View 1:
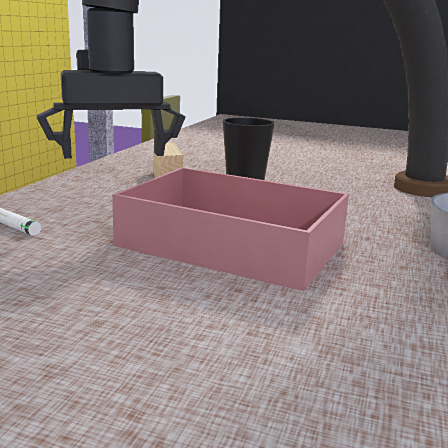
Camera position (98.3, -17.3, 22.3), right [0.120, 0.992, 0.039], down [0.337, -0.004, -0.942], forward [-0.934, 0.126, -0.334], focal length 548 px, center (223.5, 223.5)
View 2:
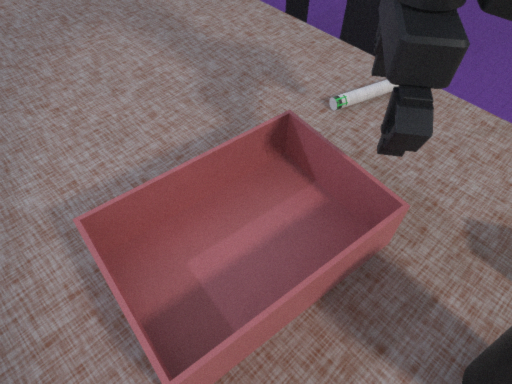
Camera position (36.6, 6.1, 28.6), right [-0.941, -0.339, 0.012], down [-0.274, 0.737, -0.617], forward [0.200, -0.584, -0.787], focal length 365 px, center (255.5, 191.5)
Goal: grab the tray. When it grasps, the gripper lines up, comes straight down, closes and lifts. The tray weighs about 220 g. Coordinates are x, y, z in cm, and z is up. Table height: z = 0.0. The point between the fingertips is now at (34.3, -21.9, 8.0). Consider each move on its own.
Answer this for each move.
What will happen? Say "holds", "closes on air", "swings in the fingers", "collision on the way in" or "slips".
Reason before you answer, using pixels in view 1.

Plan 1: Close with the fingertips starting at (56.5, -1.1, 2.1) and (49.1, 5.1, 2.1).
Open fingertips: (340, 279) and (377, 247)
Their height above the table: 2.1 cm
Way in: clear.
Between the pads: nothing. They close 2.4 cm to the side of it.
Answer: closes on air

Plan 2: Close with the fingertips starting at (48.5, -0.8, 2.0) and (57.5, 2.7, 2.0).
Open fingertips: (318, 246) and (387, 285)
Their height above the table: 2.0 cm
Way in: a finger hits the tray at (329, 211).
Answer: collision on the way in

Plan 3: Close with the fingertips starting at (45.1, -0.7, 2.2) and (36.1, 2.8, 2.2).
Open fingertips: (310, 233) and (319, 207)
Their height above the table: 2.2 cm
Way in: clear.
The fingers overlap it by 3.6 cm from their tips.
Width at the pads: 0.9 cm
Once gripped, the pads press on it head-on.
Weight: about 220 g
Center of mass: (232, 227), 10.0 cm horizontally from the middle of where it's gripped
The pads can hold that.
Answer: holds

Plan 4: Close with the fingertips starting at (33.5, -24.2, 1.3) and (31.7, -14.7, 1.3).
Open fingertips: (97, 207) and (175, 203)
Their height above the table: 1.3 cm
Way in: a finger hits the tray at (175, 170).
Answer: collision on the way in
